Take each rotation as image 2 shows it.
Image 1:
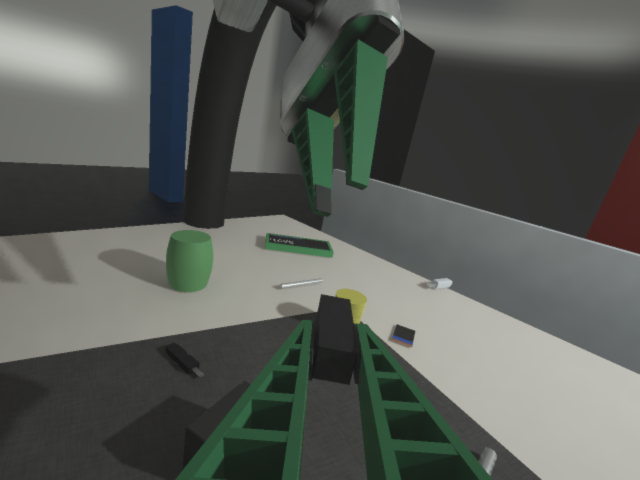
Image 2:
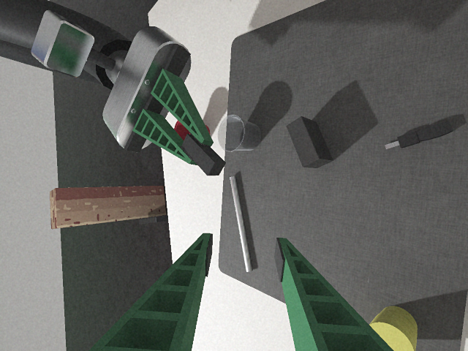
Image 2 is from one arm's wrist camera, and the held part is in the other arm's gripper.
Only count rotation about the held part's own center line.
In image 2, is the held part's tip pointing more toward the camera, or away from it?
toward

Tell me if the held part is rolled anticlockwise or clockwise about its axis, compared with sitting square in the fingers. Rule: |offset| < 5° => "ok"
anticlockwise

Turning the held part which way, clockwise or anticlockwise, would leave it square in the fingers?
clockwise
